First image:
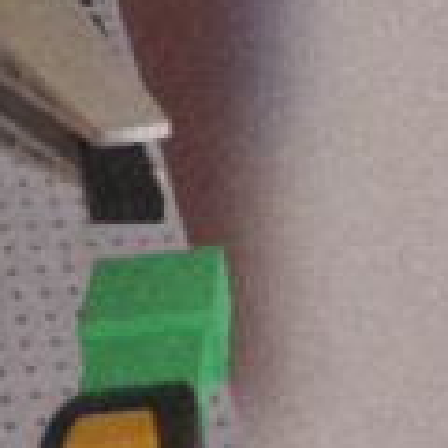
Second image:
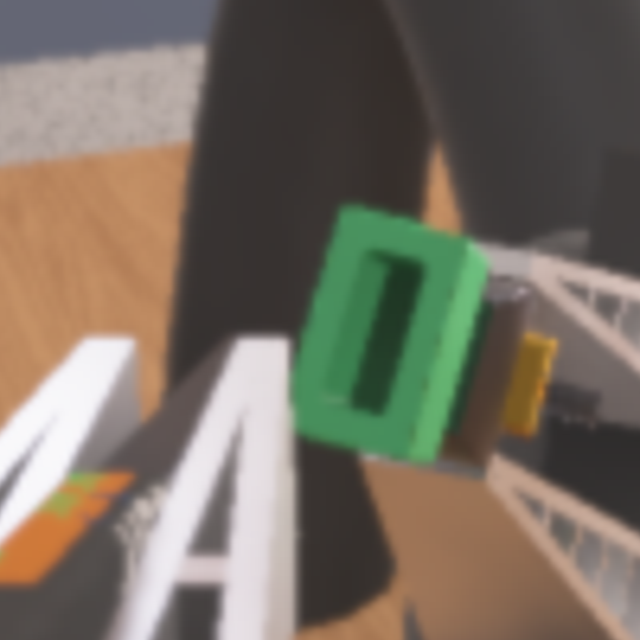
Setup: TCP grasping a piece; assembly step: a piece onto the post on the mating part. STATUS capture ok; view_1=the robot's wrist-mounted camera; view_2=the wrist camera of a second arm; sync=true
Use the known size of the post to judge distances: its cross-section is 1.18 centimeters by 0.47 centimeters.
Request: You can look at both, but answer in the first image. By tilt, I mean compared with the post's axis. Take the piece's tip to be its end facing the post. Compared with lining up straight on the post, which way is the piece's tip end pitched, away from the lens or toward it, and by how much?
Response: Away from the lens, 5.9°
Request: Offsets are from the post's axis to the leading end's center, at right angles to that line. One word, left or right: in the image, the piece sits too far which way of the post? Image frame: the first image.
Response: right
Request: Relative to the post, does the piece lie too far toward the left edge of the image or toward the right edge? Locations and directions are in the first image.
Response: It lies too far toward the right edge.
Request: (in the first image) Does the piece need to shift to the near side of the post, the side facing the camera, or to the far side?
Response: far
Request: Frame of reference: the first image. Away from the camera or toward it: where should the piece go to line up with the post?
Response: Away from it
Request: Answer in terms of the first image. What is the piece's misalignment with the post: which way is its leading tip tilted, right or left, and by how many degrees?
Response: Right, 13.9 degrees
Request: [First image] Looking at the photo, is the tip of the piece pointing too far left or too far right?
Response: It's pointing too far right.
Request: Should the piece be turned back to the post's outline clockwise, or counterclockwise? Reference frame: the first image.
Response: clockwise
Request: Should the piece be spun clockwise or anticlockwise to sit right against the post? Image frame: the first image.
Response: clockwise
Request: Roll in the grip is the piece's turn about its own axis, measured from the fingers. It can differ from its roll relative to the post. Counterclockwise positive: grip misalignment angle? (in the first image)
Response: +4.0°
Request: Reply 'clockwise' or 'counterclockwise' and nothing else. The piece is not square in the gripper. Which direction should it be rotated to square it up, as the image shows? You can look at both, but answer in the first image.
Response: clockwise
